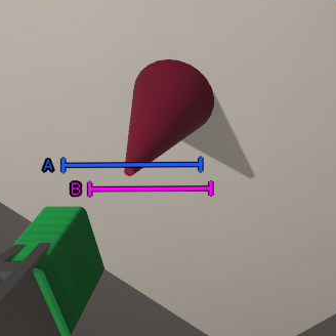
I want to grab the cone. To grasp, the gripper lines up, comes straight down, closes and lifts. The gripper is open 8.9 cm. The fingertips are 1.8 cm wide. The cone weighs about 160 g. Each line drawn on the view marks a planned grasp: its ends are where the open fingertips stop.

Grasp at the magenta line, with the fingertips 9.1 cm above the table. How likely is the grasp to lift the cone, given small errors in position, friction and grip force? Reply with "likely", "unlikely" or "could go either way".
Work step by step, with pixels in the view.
Open fingertips: (89, 189) and (210, 188)
Way in: clear.
Between the pads: nothing. They close 1.4 cm to the side of it.
Answer: unlikely
